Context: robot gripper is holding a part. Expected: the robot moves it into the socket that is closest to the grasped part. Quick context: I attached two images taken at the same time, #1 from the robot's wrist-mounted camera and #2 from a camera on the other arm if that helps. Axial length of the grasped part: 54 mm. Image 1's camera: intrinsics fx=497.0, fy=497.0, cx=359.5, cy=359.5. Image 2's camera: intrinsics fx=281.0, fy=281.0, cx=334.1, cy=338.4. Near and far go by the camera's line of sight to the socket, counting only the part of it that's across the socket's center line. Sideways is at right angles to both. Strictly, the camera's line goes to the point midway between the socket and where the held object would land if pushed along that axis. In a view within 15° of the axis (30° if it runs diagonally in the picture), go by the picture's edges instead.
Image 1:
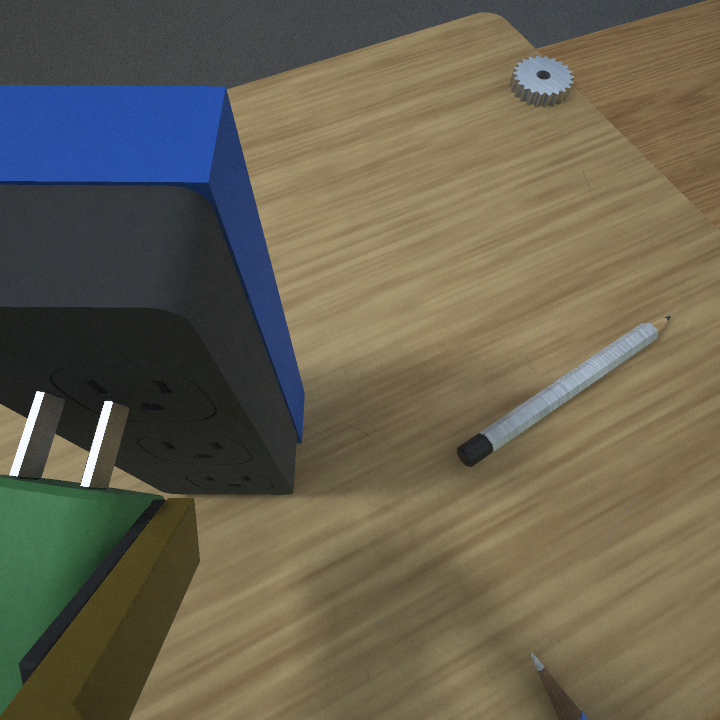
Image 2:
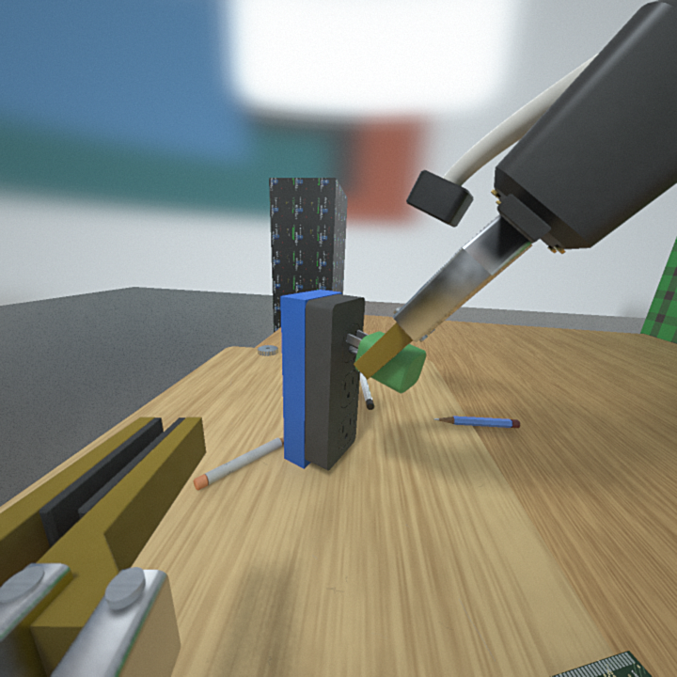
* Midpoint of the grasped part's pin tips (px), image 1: (99, 403)
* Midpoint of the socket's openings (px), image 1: (139, 398)
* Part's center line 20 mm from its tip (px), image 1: (68, 510)
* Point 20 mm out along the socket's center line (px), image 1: (118, 499)
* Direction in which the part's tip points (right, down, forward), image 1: [0.14, -0.95, 0.27]
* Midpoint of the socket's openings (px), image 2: (351, 343)
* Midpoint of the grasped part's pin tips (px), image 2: (351, 341)
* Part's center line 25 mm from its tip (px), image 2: (378, 355)
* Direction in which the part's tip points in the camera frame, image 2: [-0.75, -0.37, 0.54]
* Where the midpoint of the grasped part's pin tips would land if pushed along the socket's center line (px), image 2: (348, 341)
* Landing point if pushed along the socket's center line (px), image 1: (102, 391)
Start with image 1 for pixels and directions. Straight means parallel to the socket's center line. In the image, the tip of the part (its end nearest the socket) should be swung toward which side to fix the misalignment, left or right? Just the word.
left
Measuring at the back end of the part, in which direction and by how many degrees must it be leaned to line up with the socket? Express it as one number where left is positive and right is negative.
-3°
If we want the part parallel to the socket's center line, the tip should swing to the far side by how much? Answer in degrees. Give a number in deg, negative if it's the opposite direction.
12
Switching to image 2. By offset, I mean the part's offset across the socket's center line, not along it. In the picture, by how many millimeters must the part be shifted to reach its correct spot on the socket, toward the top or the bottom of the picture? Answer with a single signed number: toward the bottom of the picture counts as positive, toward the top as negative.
+1 mm
